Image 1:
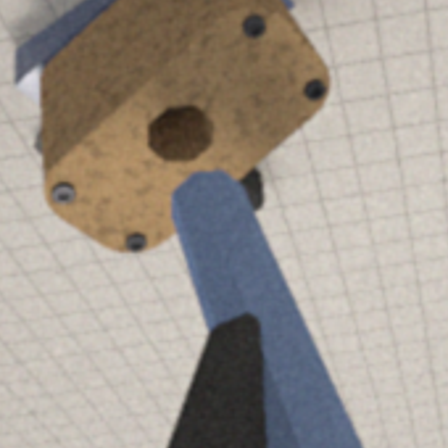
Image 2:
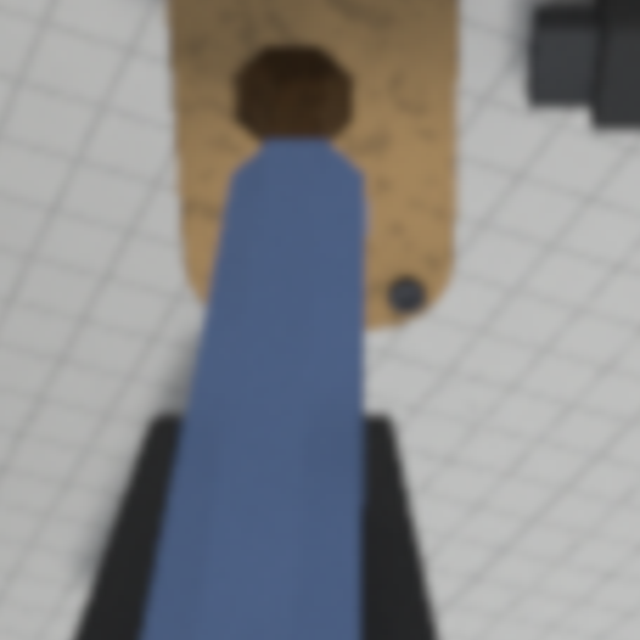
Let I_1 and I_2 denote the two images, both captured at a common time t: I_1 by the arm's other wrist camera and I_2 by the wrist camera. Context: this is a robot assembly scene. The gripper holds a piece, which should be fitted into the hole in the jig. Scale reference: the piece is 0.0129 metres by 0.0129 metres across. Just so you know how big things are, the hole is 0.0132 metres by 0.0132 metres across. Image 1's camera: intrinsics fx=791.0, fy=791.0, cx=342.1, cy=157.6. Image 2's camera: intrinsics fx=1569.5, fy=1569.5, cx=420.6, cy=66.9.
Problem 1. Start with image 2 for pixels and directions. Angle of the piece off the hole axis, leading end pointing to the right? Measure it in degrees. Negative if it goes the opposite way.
0

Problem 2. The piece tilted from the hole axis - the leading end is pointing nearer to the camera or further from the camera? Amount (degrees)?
Further, 2°

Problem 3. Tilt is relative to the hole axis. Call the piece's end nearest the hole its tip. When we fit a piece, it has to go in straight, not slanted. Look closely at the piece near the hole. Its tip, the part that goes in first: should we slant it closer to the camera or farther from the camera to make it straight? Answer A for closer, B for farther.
A
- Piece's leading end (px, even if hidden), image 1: [206, 198]
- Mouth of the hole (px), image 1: [181, 134]
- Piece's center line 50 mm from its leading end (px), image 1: [286, 406]
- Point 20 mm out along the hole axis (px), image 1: [198, 190]
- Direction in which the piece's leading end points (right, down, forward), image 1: [-0.35, -0.52, 0.78]
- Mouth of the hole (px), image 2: [293, 99]
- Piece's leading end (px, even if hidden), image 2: [299, 197]
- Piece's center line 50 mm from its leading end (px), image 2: [264, 549]
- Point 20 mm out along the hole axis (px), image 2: [282, 191]
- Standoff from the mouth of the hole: 21 mm
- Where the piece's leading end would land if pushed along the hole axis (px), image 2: [309, 99]
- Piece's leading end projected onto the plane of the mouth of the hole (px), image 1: [187, 139]
